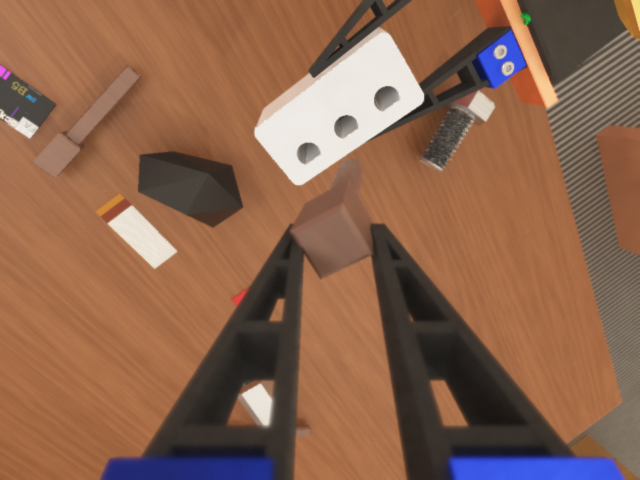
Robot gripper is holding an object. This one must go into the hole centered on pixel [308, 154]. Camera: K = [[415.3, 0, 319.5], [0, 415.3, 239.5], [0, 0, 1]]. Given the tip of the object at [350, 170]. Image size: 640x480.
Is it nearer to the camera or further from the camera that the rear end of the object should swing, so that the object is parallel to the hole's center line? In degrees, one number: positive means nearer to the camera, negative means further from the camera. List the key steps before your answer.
Tip at [350, 170]
50 mm back along its center line: [339, 210]
If it were straight, that would be at [362, 241]
The difference has a component of 30.6 px nearer to the camera
At about 3.23 px/mm, that's 30.6 / 3.23 = 9.5 mm
Its rear end leans asin(9.5 / 50) = 11° that way, so its tip points further from the camera
Answer: -11

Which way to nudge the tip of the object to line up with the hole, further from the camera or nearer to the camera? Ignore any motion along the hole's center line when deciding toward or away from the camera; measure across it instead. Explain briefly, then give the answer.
Tip at [350, 170], hole at [308, 154]
Gap along the axis ≈ 29.0 mm
Pushed straight in, it lands at [346, 144]
Its miss has a component of 7.4 px nearer to the camera
Scale that way ≈ 2.21 px/mm
Offset = 7.4 / 2.21 = 3.3 mm
Answer: further

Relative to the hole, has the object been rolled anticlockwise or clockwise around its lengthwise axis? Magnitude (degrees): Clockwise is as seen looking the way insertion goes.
clockwise, 5°

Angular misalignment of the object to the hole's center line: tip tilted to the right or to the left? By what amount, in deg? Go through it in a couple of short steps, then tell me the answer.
Tip at [350, 170]
50 mm back along its center line: [339, 210]
If it were straight, that would be at [362, 241]
The difference has a component of 21.7 px to the left
At about 3.74 px/mm, that's 21.7 / 3.74 = 5.8 mm
Its rear end leans asin(5.8 / 50) = 7° that way, so its tip points to the right
Answer: right, 7°

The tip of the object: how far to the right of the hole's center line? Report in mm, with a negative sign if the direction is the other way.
16.6
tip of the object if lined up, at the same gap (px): [307, 181]
